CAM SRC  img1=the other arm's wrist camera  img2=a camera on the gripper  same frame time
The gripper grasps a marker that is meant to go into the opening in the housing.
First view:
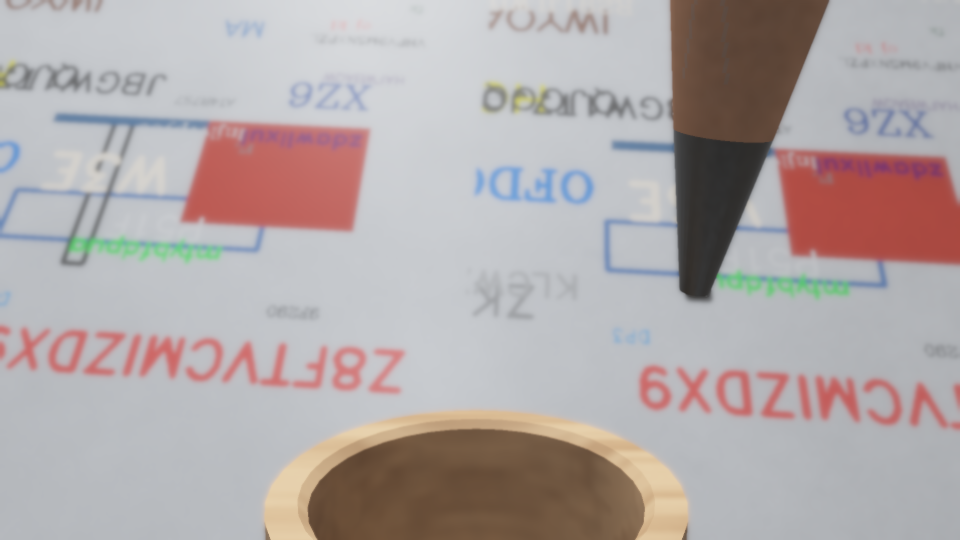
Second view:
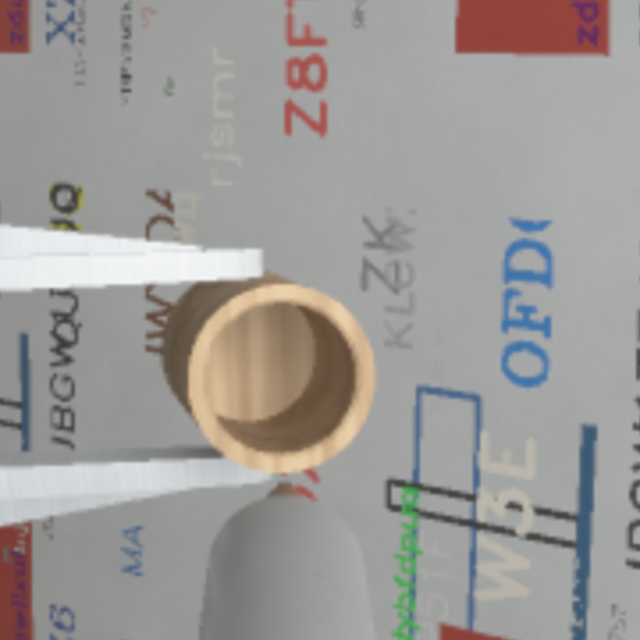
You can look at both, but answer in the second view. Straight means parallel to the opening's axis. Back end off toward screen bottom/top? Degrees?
Toward screen bottom, 4°

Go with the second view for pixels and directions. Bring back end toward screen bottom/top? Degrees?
Toward screen top, 4°

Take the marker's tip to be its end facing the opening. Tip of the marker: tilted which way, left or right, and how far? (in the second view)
9° to the right

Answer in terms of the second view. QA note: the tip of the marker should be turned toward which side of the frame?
Left

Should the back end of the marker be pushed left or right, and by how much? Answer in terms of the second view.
Right, 9°

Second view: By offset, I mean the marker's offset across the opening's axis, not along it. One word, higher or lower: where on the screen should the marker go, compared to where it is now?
higher

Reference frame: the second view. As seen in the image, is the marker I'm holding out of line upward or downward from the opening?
downward

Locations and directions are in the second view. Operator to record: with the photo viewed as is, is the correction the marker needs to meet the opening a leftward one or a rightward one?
Rightward
